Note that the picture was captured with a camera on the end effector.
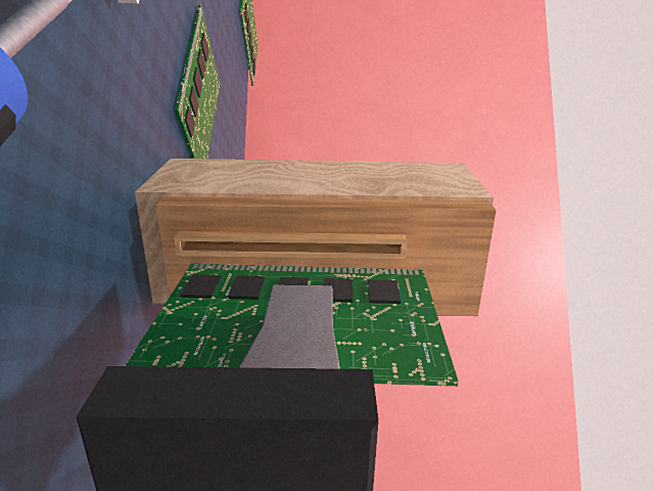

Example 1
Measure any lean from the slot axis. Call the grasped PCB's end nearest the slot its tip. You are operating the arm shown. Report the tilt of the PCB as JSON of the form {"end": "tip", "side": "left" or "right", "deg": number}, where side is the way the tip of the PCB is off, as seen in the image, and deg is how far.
{"end": "tip", "side": "right", "deg": 2}
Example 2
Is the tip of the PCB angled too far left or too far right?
Too far right
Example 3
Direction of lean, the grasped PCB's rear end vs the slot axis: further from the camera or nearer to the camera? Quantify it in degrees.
nearer, 1°
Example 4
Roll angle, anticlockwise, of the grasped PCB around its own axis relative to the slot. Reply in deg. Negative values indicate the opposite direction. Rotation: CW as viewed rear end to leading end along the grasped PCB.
0
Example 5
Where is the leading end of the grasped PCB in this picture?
[306, 268]
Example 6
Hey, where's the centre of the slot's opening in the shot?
[290, 247]
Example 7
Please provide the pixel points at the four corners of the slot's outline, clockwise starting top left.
[180, 241], [400, 244], [399, 254], [181, 250]
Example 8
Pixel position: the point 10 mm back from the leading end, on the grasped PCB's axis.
[304, 282]
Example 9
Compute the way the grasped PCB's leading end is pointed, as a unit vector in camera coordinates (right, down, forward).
[0.03, -0.40, 0.92]
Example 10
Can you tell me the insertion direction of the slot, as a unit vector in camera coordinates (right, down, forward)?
[0.00, -0.43, 0.90]
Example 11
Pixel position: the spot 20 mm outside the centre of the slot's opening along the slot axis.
[286, 274]
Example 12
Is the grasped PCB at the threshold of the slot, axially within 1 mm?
no
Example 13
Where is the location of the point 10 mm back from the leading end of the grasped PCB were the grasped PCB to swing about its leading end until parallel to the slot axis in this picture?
[305, 283]
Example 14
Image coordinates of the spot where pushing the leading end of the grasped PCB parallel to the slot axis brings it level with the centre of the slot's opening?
[308, 248]
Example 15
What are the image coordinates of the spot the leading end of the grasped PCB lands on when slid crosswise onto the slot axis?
[287, 268]
